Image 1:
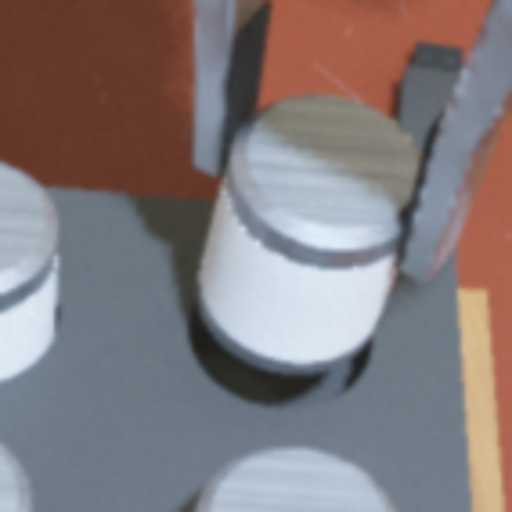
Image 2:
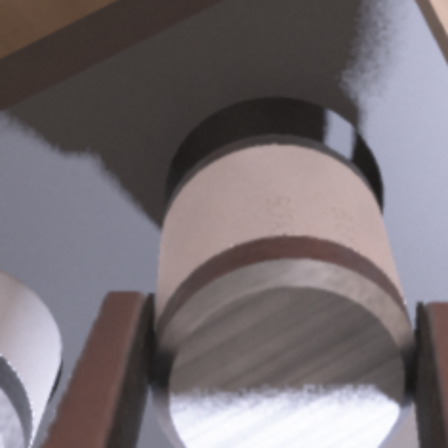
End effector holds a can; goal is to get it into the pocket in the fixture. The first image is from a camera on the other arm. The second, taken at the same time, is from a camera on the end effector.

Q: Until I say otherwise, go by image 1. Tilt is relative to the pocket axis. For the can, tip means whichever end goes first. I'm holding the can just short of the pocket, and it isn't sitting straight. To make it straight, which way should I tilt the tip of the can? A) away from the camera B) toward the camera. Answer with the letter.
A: B
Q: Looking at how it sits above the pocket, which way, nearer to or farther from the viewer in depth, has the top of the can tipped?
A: Toward the viewer
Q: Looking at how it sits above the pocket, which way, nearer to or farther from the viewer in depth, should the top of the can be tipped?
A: Away from the viewer
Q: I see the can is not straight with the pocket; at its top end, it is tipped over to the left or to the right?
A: It is tipped to the right.
